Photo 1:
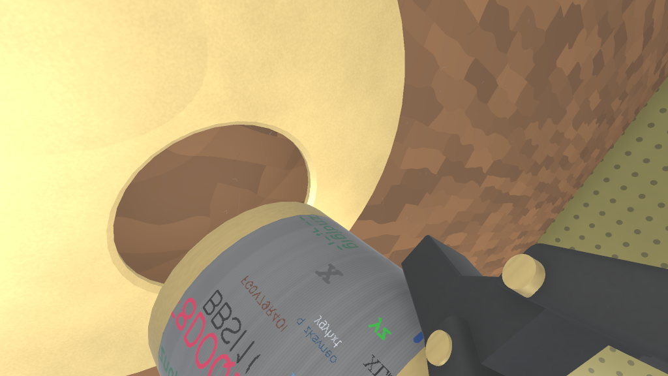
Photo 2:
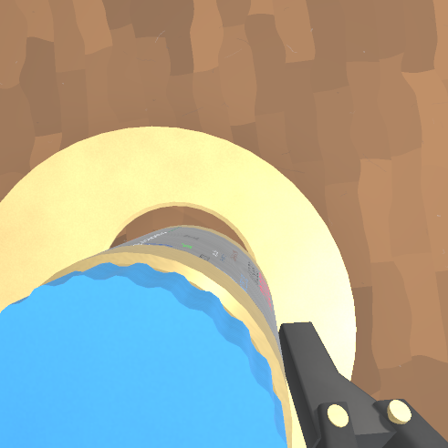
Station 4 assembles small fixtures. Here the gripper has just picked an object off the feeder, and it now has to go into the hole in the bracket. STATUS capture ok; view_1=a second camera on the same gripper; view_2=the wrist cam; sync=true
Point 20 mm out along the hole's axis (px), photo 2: (173, 296)
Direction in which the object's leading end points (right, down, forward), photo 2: [0.20, 0.05, 0.98]
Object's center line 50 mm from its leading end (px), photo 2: (153, 368)
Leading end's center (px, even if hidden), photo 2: (188, 307)
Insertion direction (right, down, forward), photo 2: [0.06, 0.04, 1.00]
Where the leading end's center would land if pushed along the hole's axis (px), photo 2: (190, 287)
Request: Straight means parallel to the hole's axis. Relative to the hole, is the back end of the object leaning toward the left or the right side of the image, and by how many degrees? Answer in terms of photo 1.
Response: Toward the right side, 6.1 degrees
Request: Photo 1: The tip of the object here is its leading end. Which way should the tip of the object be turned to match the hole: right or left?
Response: Right
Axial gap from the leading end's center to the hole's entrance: 30.6 mm
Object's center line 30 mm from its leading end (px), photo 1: (314, 357)
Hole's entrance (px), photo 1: (231, 218)
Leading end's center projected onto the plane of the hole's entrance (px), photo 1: (221, 231)
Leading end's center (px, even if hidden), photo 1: (257, 288)
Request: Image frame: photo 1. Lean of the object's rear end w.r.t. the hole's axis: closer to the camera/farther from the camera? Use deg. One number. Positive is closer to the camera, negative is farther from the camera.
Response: 5.2
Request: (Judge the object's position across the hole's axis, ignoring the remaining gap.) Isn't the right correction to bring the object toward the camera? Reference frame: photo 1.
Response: Yes
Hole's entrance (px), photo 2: (176, 284)
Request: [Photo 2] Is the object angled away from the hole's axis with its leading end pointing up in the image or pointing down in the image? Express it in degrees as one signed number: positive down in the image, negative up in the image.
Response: 0.2
